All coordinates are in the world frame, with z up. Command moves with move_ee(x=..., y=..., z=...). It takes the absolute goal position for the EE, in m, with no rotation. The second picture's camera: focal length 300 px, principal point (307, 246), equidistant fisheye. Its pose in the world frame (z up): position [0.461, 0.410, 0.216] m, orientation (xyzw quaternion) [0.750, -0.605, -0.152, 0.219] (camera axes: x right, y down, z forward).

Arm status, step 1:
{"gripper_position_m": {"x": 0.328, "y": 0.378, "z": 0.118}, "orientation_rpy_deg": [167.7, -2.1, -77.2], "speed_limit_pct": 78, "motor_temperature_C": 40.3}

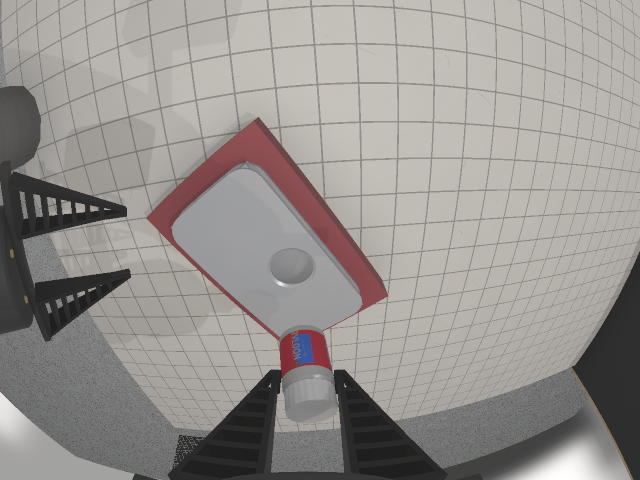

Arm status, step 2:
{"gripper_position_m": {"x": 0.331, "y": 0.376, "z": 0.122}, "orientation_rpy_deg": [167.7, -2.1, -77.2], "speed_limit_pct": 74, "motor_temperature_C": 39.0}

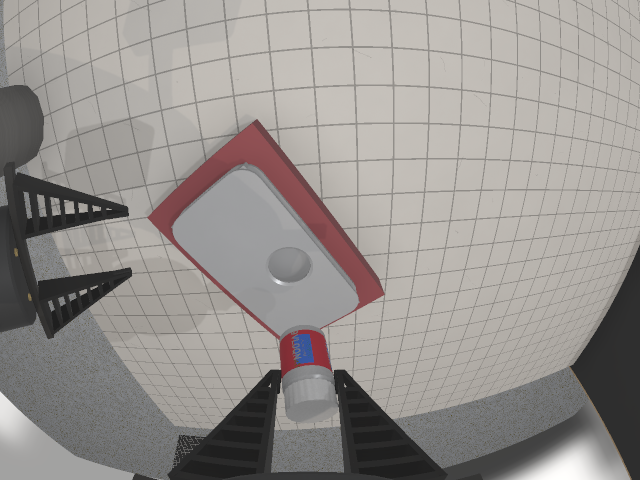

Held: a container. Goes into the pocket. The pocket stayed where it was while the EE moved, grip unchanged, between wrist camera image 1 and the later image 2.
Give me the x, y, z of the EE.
{"x": 0.331, "y": 0.376, "z": 0.122}
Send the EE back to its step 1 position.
move_ee(x=0.328, y=0.378, z=0.118)
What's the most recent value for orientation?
[167.7, -2.1, -77.2]
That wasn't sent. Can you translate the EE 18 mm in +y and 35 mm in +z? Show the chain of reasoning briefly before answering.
Now at {"x": 0.331, "y": 0.376, "z": 0.122}
Move by {"x": 0.000, "y": 0.018, "z": 0.035}
x: 0.331 + 0.000 = 0.331
y: 0.376 + 0.018 = 0.394
z: 0.122 + 0.035 = 0.157
So: move_ee(x=0.331, y=0.394, z=0.157)
